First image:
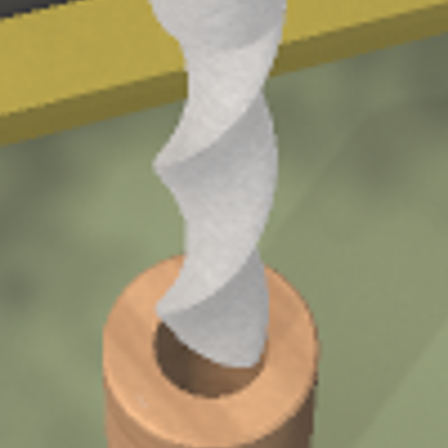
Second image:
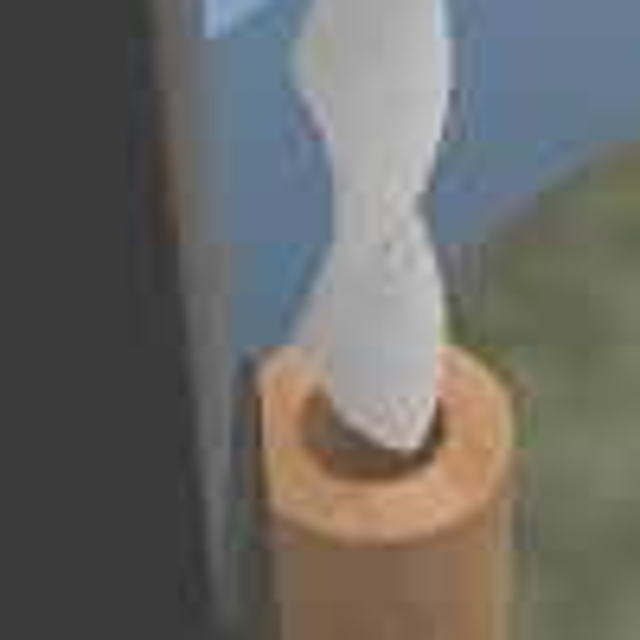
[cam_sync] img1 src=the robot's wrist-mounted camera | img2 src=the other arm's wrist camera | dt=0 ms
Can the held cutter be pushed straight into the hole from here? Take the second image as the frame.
Yes. It's lined up and straight, so push it straight in.
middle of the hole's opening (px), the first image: (211,345)
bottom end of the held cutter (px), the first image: (211,333)
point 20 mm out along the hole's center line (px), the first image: (213,224)
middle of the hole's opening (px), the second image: (371,426)
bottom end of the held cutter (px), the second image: (371,404)
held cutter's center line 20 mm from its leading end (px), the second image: (371,173)
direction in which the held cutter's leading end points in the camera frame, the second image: [-0.04, 0.52, 0.85]
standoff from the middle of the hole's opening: 2.0 mm
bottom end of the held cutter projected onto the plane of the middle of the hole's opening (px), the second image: (371,426)
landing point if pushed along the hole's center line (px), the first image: (211,345)

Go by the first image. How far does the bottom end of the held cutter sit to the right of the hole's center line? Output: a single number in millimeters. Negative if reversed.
0.0
